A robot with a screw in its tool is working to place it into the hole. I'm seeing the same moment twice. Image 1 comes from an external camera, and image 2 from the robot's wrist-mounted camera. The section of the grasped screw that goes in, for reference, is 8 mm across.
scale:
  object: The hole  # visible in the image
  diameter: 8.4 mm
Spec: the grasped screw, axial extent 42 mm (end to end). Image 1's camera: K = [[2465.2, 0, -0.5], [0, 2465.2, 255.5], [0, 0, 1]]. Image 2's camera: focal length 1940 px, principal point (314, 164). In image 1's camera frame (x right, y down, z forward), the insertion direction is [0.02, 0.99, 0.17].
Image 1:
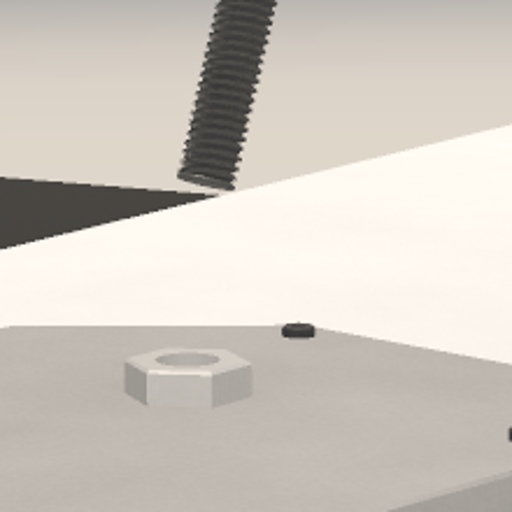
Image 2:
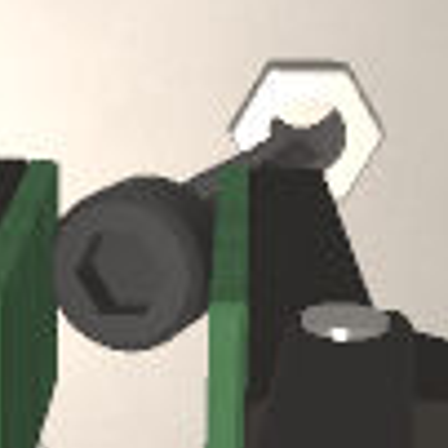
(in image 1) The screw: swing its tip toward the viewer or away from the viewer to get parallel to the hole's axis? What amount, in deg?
Away, 13°
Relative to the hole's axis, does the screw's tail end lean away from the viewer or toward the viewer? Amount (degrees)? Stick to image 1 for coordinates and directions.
Away, 13°
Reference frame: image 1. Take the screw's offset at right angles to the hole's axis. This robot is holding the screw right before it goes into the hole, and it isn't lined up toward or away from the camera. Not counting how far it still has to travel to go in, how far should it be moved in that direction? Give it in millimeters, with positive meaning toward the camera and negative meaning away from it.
+1 mm
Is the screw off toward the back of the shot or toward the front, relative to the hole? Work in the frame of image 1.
Toward the back
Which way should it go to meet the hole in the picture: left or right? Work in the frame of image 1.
Left
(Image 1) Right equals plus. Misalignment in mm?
2 mm
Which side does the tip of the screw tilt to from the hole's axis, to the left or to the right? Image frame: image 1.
Left
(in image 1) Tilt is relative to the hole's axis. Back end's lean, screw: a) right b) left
a
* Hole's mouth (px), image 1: (187, 359)
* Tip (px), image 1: (205, 184)
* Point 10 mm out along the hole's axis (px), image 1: (187, 283)
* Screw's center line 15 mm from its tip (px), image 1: (231, 70)
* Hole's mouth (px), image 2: (307, 135)
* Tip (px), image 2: (287, 174)
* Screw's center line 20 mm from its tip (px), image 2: (216, 216)
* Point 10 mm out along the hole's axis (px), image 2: (310, 156)
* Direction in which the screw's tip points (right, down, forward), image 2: [0.28, -0.17, 0.94]
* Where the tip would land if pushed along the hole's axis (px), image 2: (283, 125)
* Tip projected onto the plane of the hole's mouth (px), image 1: (206, 357)
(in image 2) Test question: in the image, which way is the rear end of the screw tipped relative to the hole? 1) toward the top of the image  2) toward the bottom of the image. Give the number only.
1
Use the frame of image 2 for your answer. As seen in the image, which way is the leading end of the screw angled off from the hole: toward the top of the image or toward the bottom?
bottom
